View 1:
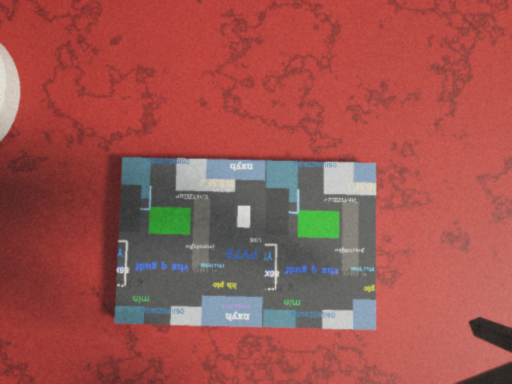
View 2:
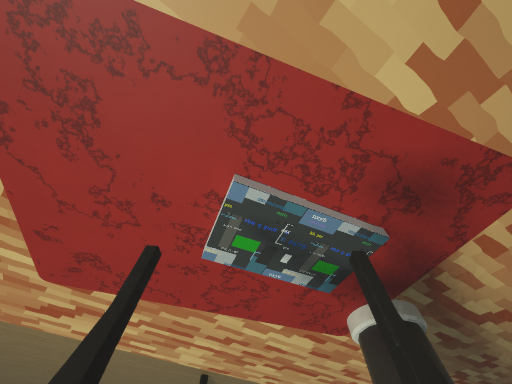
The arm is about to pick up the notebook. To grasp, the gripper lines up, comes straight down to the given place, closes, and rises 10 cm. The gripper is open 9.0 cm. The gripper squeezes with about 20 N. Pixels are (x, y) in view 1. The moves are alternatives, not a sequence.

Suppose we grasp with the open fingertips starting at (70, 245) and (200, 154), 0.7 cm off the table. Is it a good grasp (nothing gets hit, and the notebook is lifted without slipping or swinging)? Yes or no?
No

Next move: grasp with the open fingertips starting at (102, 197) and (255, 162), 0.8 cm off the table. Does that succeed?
No
